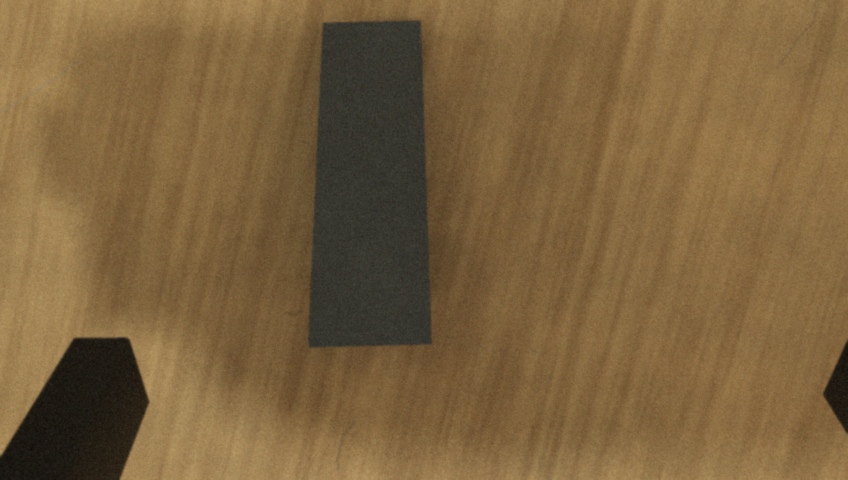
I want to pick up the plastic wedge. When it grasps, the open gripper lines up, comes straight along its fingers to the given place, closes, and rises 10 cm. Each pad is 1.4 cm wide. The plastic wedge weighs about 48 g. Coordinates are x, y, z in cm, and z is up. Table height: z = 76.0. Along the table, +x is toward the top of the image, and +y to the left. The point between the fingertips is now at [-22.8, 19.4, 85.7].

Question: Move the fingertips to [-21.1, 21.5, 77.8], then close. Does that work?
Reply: Yes

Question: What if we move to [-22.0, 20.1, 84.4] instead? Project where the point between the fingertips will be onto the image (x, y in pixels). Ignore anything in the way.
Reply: [444, 300]

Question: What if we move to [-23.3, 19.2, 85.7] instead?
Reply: [508, 401]

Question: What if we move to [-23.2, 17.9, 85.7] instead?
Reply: [595, 399]

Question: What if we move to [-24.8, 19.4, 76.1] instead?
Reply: [453, 346]

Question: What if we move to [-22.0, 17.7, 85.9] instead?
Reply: [615, 321]

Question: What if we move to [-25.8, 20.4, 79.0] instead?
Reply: [420, 415]

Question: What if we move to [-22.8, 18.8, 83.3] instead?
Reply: [509, 331]

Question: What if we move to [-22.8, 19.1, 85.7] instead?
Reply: [513, 367]
